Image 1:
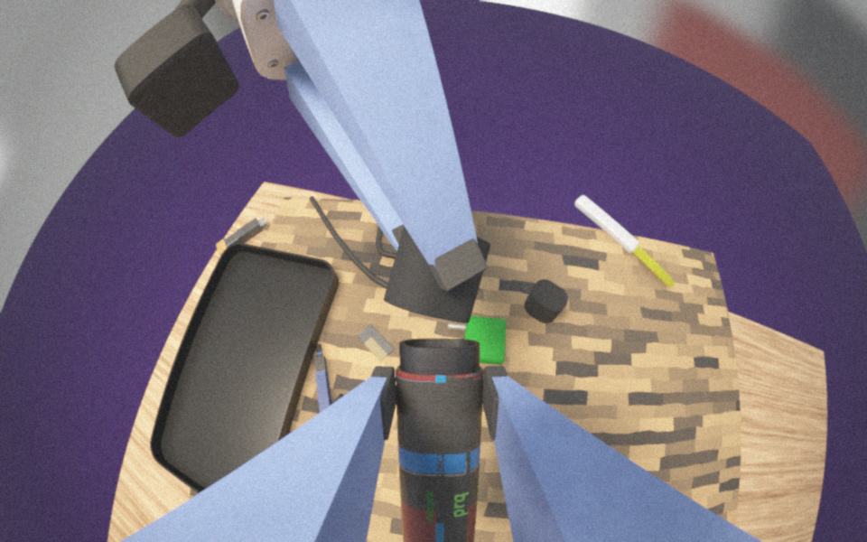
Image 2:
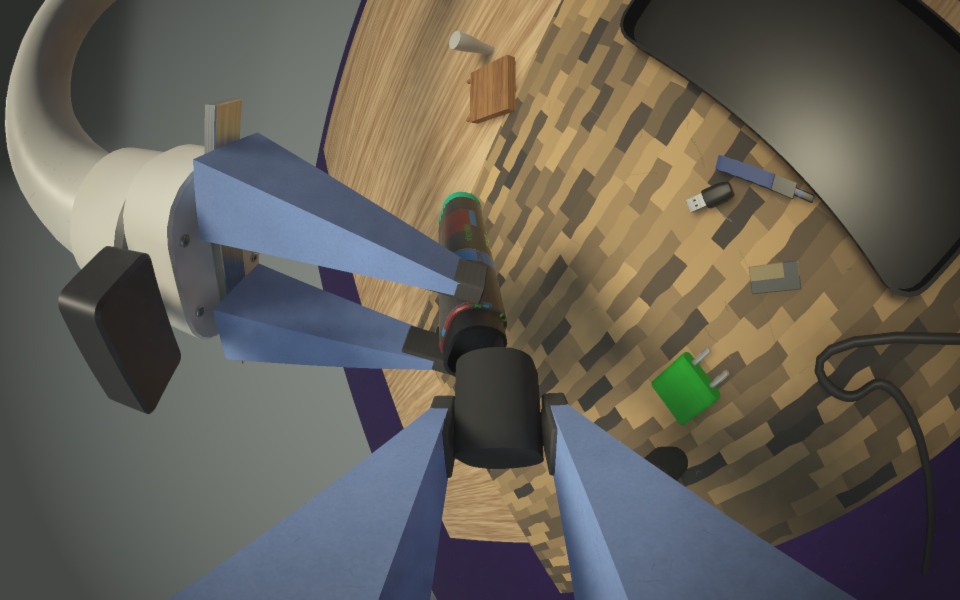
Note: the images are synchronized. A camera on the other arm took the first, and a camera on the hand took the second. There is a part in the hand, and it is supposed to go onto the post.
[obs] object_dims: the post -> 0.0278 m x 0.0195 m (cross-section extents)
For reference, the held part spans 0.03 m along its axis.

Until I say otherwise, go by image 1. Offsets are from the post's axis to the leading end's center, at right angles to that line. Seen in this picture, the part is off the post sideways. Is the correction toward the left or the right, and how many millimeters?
Toward the right, 4.6 mm
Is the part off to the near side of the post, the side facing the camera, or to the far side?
far
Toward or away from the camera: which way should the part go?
Toward the camera
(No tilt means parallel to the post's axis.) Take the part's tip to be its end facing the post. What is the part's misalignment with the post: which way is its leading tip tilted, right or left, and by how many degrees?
Left, 16 degrees
